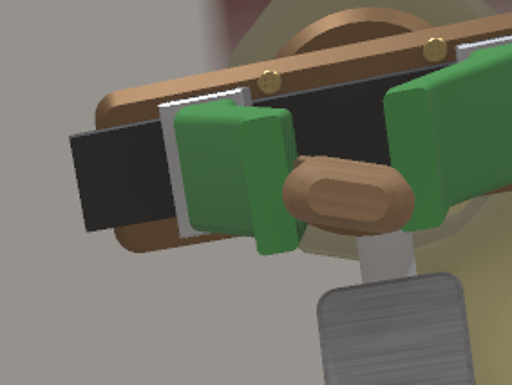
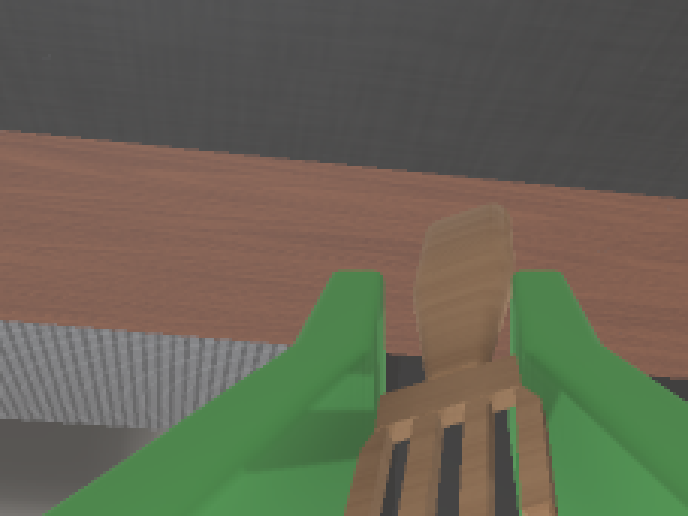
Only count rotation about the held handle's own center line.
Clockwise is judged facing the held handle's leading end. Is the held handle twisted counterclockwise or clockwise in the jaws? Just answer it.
Clockwise
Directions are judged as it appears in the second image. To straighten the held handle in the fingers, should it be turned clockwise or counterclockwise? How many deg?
Clockwise, 19°
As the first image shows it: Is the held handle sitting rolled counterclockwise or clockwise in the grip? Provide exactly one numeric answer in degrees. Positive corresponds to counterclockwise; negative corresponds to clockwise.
-19
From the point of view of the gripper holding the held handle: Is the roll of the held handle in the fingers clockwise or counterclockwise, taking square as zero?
Counterclockwise
